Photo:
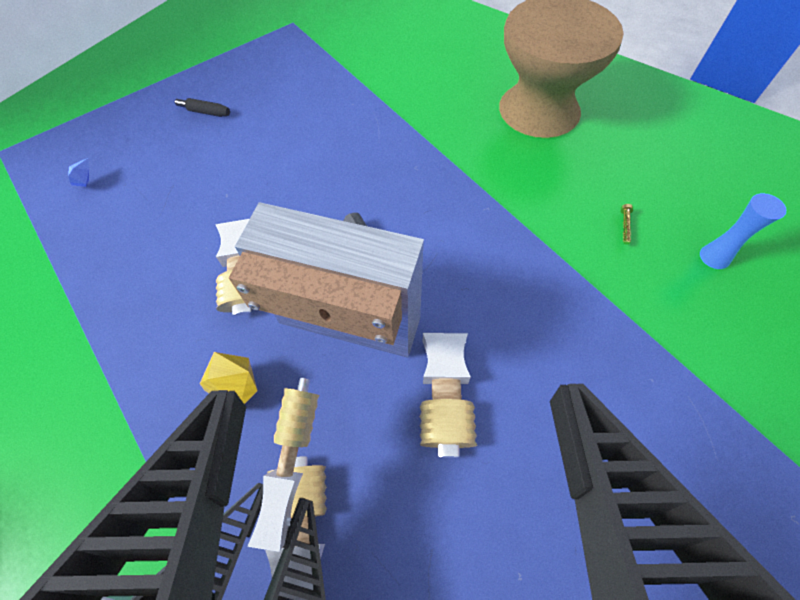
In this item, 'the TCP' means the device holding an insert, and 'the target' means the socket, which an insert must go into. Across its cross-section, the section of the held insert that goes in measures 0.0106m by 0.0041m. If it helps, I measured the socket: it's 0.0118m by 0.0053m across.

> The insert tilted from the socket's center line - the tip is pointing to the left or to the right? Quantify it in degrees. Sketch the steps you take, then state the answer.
Tip at [305, 379]
50 mm back along its center line: [278, 503]
If it were straight, that would be at [255, 501]
The difference has a component of 22.3 px to the right
At about 2.59 px/mm, that's 22.3 / 2.59 = 8.6 mm
Its rear end leans asin(8.6 / 50) = 10° that way, so its tip points to the left
Final answer: 10° left

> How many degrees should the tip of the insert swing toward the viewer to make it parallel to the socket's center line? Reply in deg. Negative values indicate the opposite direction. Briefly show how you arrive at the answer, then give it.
If it were straight, the insert would be seen about 76° from end-on
It's seen about 87° from end-on
Its rear end leans 87 - 76 = 11° away from the viewer, so its tip points toward the viewer
Final answer: -11

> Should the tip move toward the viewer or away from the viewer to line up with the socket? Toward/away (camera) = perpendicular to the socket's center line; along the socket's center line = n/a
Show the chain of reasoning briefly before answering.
Tip at [305, 379], socket at [325, 315]
Gap along the axis ≈ 27.3 mm
Pushed straight in, it lands at [327, 323]
Its miss has a component of 6.7 px away from the viewer
Scale that way ≈ 0.83 px/mm
Offset = 6.7 / 0.83 = 8.1 mm
Final answer: Toward

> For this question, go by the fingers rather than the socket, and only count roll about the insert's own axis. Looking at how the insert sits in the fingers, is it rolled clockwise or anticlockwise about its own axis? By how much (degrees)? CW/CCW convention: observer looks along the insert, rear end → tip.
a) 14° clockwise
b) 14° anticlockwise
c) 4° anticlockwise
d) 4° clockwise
b

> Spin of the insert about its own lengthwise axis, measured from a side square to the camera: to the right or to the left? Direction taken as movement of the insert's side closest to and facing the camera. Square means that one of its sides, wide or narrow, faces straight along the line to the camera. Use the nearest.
Left

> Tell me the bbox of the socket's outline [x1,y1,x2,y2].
[319, 308, 331, 321]

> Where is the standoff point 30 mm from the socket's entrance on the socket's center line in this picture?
[299, 378]

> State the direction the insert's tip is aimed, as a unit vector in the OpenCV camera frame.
[0.16, -0.95, 0.25]

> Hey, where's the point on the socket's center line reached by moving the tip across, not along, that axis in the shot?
[301, 372]
